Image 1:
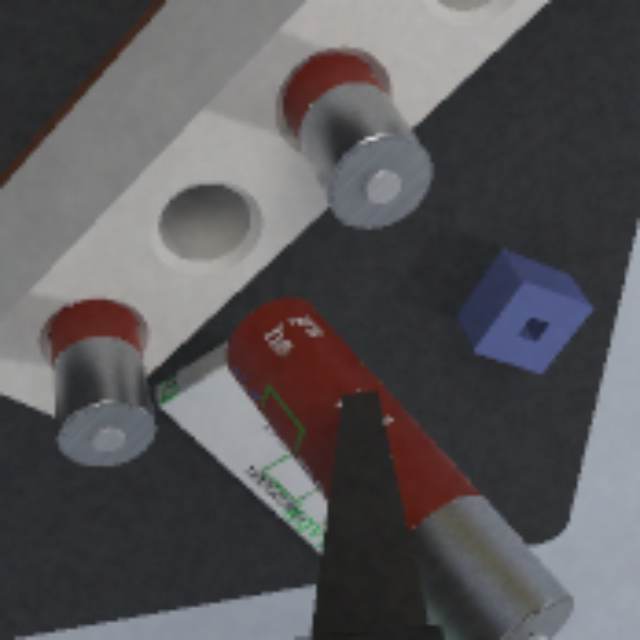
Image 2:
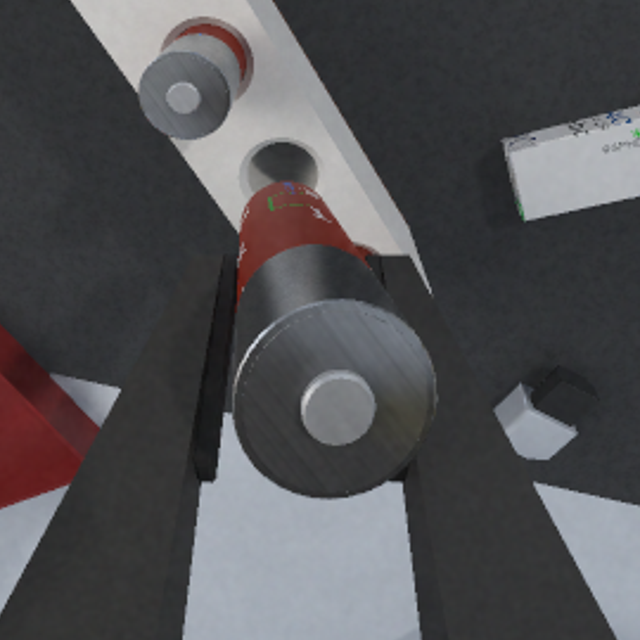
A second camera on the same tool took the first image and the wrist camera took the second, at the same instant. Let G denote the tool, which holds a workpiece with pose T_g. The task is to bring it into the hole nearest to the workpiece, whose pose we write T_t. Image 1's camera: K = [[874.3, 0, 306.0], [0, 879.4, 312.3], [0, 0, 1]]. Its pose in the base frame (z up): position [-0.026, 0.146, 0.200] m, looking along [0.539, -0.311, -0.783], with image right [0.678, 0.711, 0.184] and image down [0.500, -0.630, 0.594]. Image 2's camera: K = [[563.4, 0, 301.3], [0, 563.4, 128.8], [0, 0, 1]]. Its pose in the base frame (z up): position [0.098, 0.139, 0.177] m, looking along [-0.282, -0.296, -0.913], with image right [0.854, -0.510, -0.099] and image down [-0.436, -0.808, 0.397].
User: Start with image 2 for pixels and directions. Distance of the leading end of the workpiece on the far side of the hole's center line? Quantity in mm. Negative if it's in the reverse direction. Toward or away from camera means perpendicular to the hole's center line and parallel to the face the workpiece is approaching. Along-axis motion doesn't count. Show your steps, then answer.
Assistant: Image 2: tip at (285, 225), hole at (282, 178)
Image 1: tip at (270, 338), hole at (207, 229)
Let g be the gap along the axis, d the offset away from image 2's camera, and s the offset to the right in image 2
s ≈ 1.4 mm
In image 2 it looks 9.4 mm out along the axis: 0.43 g + 0.9 d - 0.01 s = 9.4
In image 1 it looks 21.1 mm out along the axis: 0.6 g - 0.02 d + 0.8 s = 21.1
Solving: g = 33.1 mm, d = -5.4 mm
=> -5.4

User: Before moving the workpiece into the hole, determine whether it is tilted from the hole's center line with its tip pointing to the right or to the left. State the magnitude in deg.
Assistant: left, 4 deg

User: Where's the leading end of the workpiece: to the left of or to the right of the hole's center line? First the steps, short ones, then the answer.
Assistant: Tip at (285, 225), hole at (282, 178)
Gap along the axis ≈ 32.9 mm
Pushed straight in, it lands at (289, 161)
Its miss has a component of 5.5 px to the right
Scale that way ≈ 3.87 px/mm
Offset = 5.5 / 3.87 = 1.4 mm
=> right

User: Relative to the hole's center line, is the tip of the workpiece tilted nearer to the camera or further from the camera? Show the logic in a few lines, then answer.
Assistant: Tip at (285, 225)
50 mm back along its center line: (316, 330)
If it were straight, that would be at (274, 438)
The difference has a component of 95.4 px nearer to the camera
At about 6.74 px/mm, that's 95.4 / 6.74 = 14.2 mm
Its tail end leans asin(14.2 / 50) = 16° that way, so its tip points further from the camera
=> further
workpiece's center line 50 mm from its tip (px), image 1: (450, 558)
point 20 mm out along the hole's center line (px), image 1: (226, 293)
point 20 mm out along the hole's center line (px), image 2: (279, 216)
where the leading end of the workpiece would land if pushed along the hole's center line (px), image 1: (232, 228)
